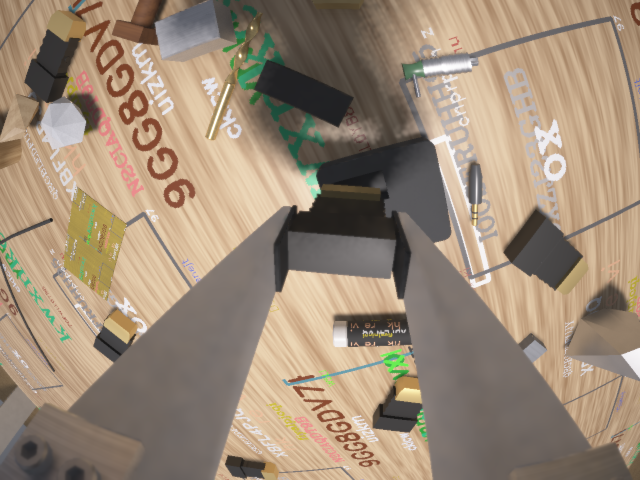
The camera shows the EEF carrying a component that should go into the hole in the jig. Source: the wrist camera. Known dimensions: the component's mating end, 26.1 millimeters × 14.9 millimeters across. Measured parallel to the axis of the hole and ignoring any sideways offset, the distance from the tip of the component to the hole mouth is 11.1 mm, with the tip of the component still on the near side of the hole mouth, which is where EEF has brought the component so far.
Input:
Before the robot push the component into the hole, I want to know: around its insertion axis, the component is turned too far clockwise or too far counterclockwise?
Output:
Too far clockwise
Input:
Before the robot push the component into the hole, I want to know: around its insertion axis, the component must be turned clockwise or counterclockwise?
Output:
Counterclockwise
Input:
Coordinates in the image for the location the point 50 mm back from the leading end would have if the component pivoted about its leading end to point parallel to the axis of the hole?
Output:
[348, 243]
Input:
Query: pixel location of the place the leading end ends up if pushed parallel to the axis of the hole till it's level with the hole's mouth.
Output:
[351, 191]
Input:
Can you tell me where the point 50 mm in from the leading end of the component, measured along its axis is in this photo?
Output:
[342, 244]
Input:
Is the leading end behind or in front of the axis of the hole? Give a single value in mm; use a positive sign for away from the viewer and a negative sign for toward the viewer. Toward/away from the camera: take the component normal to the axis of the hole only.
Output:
0.4
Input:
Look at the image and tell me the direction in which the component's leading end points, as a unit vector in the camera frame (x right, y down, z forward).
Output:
[0.15, -0.43, 0.89]
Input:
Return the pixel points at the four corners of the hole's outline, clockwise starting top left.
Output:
[330, 183], [382, 169], [389, 198], [339, 211]
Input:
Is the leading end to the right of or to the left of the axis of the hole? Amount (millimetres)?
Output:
left, 4.4 mm
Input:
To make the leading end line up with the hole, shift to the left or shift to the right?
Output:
right
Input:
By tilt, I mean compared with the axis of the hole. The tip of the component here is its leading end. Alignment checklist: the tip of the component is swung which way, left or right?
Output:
right
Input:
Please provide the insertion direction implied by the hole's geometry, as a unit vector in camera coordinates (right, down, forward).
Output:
[0.11, -0.42, 0.90]
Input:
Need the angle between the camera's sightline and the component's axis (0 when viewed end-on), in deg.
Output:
18.5 degrees
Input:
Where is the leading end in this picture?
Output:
[351, 198]
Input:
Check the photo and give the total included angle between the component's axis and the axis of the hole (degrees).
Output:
2.3 degrees
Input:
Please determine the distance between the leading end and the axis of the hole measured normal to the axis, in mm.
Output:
4.5 mm
